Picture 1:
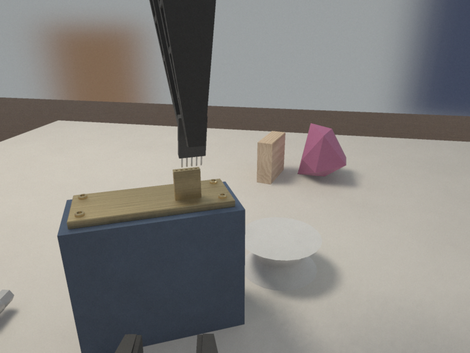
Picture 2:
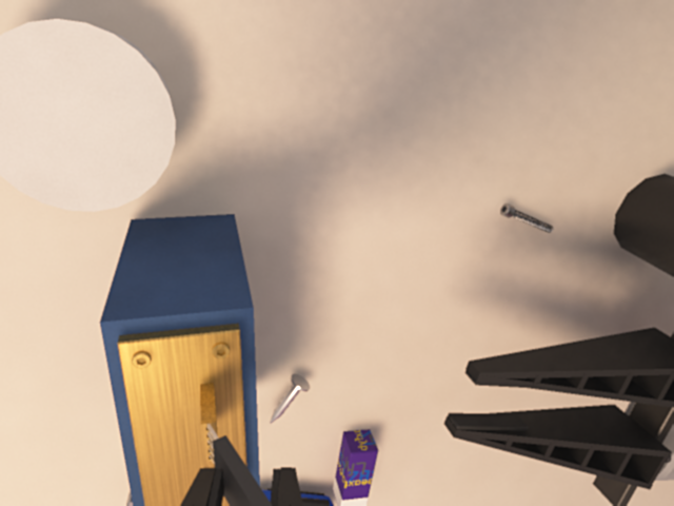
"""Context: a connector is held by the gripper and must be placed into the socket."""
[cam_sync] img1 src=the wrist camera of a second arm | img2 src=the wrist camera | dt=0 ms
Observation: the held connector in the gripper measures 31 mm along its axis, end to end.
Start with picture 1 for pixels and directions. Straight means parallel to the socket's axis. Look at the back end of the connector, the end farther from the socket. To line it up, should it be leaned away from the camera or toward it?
Away

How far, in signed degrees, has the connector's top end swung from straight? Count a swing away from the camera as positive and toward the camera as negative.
-20°

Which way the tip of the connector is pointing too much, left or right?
It points too much to the left.
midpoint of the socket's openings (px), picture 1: (186, 169)
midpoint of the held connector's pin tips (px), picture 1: (191, 165)
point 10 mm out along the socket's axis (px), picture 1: (185, 151)
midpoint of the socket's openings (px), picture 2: (210, 443)
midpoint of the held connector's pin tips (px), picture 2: (209, 440)
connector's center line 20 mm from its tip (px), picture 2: (243, 495)
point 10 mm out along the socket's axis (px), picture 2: (211, 473)
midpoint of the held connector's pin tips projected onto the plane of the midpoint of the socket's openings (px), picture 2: (209, 435)
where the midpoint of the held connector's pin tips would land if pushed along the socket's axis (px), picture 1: (191, 168)
